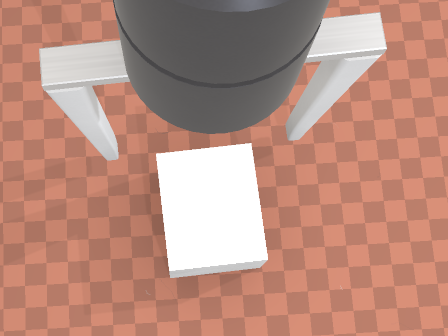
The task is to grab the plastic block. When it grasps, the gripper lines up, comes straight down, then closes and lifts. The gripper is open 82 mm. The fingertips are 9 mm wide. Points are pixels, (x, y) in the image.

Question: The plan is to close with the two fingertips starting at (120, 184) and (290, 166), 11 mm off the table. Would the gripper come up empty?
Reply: No
